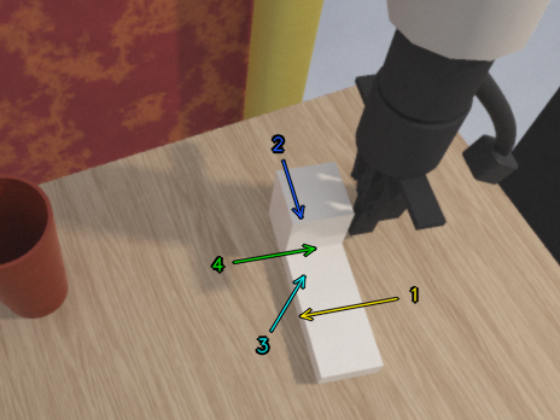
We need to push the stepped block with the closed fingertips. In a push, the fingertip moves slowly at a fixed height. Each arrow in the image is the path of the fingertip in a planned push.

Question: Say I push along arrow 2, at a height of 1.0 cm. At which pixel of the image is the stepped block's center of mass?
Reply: (316, 248)

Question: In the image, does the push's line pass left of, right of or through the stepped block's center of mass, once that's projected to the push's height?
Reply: Through it

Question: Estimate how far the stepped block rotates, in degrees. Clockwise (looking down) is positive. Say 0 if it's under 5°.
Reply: 0
